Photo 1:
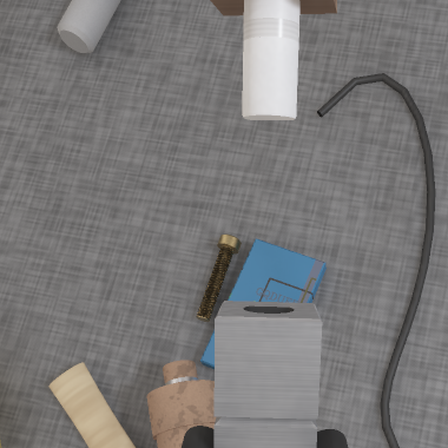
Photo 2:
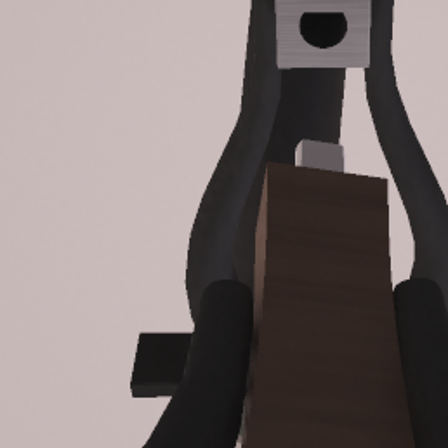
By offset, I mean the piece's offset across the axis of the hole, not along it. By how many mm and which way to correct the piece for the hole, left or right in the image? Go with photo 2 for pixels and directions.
1 mm right
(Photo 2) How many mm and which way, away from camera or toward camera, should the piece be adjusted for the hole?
8 mm toward the camera.
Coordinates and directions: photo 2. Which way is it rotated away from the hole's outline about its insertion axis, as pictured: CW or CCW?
CW
